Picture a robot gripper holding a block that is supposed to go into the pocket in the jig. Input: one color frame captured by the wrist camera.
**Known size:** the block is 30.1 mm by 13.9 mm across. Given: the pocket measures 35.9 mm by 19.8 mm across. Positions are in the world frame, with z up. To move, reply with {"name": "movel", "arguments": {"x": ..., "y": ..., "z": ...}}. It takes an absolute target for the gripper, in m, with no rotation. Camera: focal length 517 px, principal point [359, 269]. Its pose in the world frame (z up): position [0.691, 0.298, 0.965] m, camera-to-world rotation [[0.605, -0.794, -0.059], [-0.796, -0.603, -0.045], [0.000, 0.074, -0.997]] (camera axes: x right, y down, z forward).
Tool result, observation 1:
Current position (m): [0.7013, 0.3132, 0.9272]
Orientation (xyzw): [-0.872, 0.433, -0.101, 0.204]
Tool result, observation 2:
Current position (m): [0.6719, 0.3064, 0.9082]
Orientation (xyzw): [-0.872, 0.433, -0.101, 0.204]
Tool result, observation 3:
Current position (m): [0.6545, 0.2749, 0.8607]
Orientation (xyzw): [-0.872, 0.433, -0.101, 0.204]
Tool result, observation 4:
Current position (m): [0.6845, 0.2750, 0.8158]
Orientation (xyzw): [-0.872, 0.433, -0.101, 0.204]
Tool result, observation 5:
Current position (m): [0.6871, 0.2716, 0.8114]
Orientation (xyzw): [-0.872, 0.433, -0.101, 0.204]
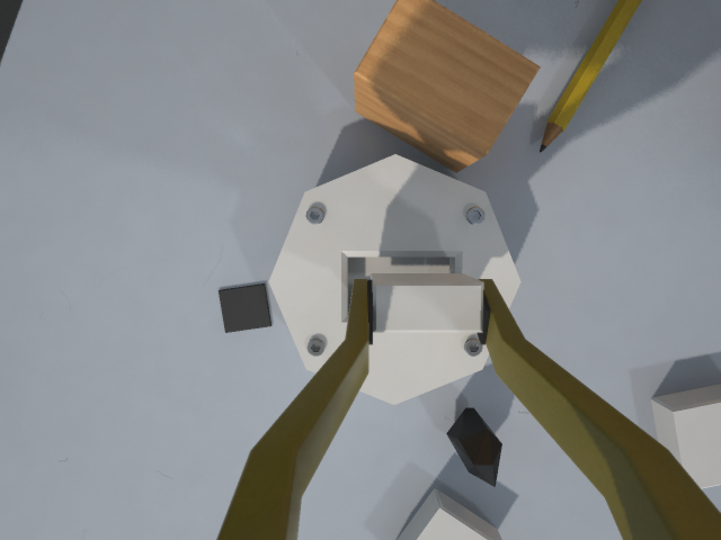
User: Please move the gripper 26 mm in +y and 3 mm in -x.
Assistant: {"name": "movel", "arguments": {"x": 0.6841, "y": 0.2976, "z": 0.8114}}
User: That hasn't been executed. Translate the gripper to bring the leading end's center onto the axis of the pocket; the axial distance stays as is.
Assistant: {"name": "movel", "arguments": {"x": 0.6861, "y": 0.2767, "z": 0.8114}}
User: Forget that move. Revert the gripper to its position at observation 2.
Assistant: {"name": "movel", "arguments": {"x": 0.6719, "y": 0.3064, "z": 0.9082}}
